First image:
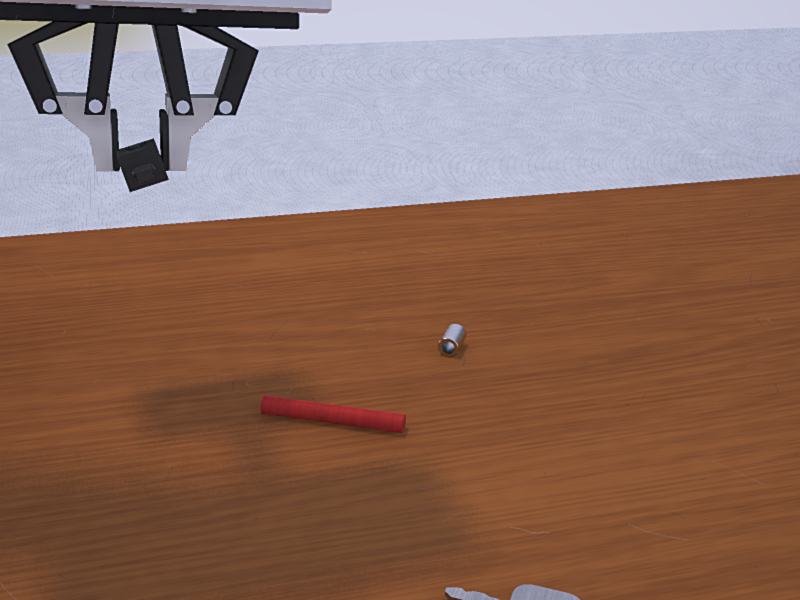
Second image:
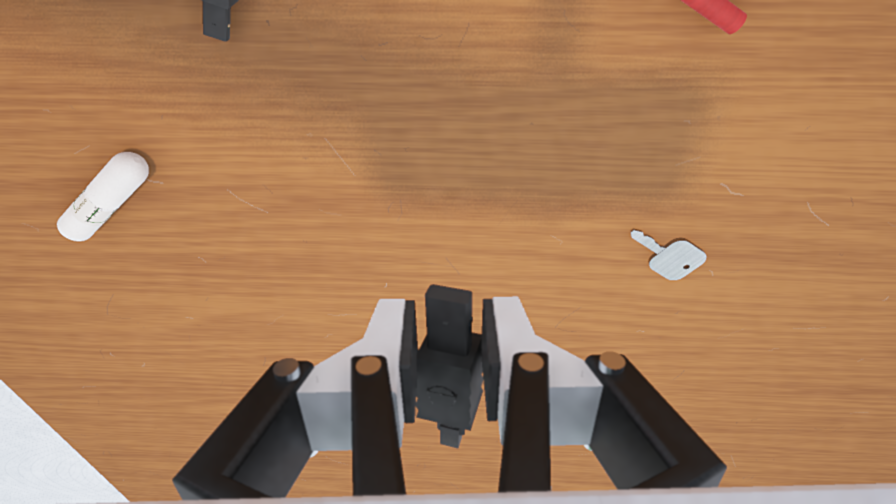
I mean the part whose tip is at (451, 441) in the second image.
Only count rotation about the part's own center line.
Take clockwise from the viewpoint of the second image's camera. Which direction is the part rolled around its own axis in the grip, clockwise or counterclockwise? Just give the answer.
Clockwise
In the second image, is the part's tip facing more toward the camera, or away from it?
Away
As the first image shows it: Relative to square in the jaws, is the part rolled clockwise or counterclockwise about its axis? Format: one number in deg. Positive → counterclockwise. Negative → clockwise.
+18
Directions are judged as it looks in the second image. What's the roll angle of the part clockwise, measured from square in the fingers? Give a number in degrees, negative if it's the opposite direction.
+18
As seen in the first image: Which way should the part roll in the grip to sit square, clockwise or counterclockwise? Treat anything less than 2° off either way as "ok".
Clockwise
